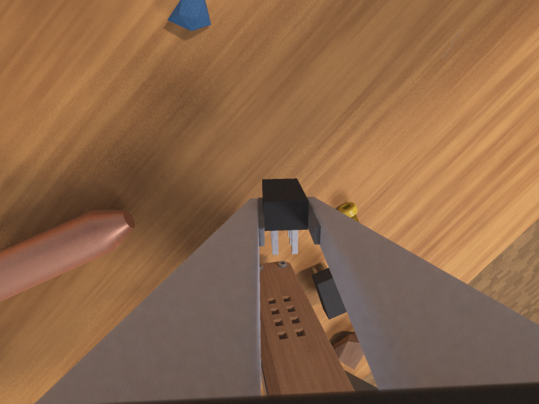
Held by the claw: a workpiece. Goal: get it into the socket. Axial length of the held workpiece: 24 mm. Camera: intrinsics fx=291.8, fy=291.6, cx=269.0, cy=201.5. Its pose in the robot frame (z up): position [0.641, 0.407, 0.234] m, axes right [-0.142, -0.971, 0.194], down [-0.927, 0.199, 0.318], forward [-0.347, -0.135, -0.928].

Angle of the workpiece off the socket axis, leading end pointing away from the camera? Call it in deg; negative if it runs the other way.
0

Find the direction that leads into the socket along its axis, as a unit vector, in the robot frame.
[-0.99, 0.13, 0.00]

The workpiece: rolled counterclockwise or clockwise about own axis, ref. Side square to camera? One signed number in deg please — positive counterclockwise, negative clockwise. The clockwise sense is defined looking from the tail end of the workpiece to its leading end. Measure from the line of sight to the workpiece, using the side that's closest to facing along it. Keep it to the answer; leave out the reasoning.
5

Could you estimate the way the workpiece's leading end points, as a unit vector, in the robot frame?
[-0.99, 0.13, 0.00]

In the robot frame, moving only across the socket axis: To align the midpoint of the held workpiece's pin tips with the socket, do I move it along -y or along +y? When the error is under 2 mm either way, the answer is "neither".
neither

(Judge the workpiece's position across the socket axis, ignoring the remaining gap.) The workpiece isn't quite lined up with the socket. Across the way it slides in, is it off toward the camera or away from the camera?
away

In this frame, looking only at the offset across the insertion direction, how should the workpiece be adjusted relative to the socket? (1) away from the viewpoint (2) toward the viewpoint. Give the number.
2

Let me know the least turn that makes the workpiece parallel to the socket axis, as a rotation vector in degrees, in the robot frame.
[0, 0, 0]

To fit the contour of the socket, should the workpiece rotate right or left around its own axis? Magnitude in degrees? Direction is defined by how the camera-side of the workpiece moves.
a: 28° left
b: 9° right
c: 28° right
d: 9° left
b

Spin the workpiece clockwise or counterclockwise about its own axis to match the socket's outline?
counterclockwise
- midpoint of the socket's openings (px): (284, 315)
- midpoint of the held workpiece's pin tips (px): (282, 240)
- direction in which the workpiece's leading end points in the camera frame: [0.01, 0.95, 0.33]
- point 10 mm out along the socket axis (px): (284, 298)
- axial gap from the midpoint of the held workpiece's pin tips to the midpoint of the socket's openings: 38 mm
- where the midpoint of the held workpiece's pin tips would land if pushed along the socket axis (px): (282, 309)
